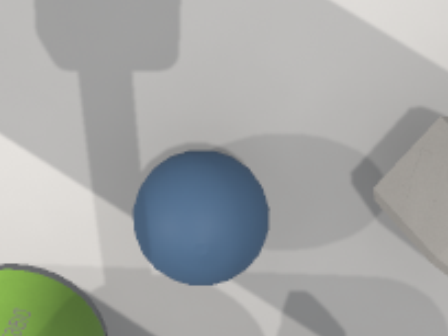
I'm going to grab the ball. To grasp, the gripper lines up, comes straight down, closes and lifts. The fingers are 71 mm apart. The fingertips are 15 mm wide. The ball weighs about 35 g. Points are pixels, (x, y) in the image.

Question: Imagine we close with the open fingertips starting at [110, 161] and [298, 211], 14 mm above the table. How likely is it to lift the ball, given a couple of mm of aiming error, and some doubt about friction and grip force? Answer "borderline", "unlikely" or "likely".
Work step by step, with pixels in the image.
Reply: Way in: clear.
The fingers overlap it by 34 mm from their tips.
Width at the pads: 47 mm
Once gripped, the pads press on it head-on.
Weight: about 35 g
Center of mass: [201, 218], 8 mm horizontally from the middle of where it's gripped
The pads can hold that.
Answer: likely
